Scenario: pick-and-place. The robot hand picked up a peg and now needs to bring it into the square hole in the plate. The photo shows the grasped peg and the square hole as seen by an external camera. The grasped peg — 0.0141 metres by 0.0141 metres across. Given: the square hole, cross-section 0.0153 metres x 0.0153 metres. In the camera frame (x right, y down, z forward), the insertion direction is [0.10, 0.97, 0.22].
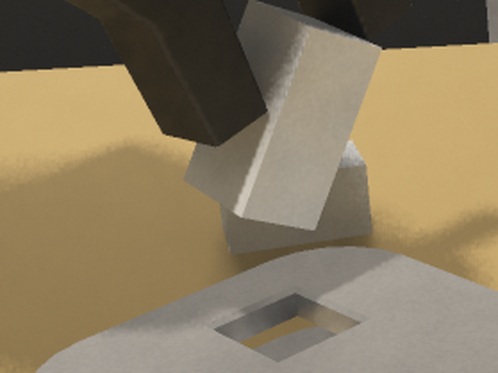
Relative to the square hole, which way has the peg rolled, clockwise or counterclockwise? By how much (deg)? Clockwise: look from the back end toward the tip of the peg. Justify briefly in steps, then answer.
Across its tip, its midline runs from [211, 198] to [284, 211]
Matched to the square hole, that would run from [211, 198] to [284, 211]
So it's rolled about 0°
Final answer: 0°

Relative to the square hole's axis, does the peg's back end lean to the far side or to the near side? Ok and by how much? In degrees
Far side, 10°

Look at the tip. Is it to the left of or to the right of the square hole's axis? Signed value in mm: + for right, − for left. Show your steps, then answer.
Tip at [248, 205], square hole at [287, 321]
Gap along the axis ≈ 15.7 mm
Pushed straight in, it lands at [259, 307]
Its miss has a component of 25.5 px left
Scale that way ≈ 7.04 px/mm
Offset = 25.5 / 7.04 = 3.6 mm
Final answer: -3.6

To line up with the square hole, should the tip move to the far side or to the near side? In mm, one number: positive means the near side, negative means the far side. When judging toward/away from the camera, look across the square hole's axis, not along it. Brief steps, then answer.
Tip at [248, 205], square hole at [287, 321]
Gap along the axis ≈ 15.7 mm
Pushed straight in, it lands at [259, 307]
Its miss has a component of 17.6 px to the far side
Scale that way ≈ 3.12 px/mm
Offset = 17.6 / 3.12 = 5.6 mm
Final answer: 5.6

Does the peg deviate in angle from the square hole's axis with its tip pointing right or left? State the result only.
Left

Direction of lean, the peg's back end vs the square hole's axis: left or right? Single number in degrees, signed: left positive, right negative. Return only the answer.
-26

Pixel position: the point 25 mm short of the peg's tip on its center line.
[309, 40]

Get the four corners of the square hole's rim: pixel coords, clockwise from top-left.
[211, 324], [294, 288], [363, 318], [278, 358]

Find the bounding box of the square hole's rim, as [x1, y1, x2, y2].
[211, 288, 363, 358]

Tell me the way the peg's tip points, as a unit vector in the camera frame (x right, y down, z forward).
[-0.34, 0.94, 0.04]

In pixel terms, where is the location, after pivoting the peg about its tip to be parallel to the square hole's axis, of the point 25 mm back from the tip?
[230, 36]
